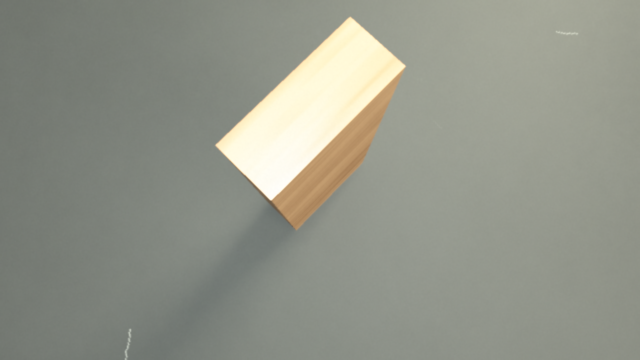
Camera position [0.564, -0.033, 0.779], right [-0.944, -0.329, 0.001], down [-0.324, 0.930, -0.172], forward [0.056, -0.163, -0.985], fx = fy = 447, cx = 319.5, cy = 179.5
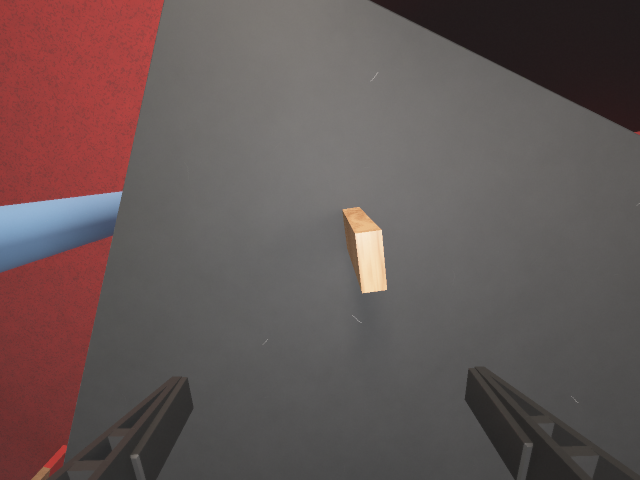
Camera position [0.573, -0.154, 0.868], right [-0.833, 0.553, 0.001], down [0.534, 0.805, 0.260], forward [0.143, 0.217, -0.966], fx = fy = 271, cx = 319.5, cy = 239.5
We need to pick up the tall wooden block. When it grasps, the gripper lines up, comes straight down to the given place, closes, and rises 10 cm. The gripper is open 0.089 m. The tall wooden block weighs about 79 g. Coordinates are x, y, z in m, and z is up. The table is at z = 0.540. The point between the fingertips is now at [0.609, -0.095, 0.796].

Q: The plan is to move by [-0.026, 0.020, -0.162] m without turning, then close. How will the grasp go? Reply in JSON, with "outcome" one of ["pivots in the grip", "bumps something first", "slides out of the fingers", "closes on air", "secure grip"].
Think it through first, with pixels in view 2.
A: Open fingertips: [309, 250] and [407, 247]
Their height above the table: 0.094 m
Way in: clear.
The fingers overlap it by 0.031 m from their tips.
Width at the pads: 0.022 m
Once gripped, the pads press on it head-on.
Weight: about 79 g
Center of mass: [360, 241], 0.002 m horizontally from the middle of where it's gripped
The pads can hold that.
Answer: {"outcome": "secure grip"}

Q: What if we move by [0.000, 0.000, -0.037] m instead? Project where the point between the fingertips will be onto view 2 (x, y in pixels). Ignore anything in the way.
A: [325, 323]

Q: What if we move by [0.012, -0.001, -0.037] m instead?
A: [303, 335]

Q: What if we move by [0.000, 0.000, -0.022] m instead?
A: [326, 343]

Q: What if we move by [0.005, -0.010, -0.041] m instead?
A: [305, 309]
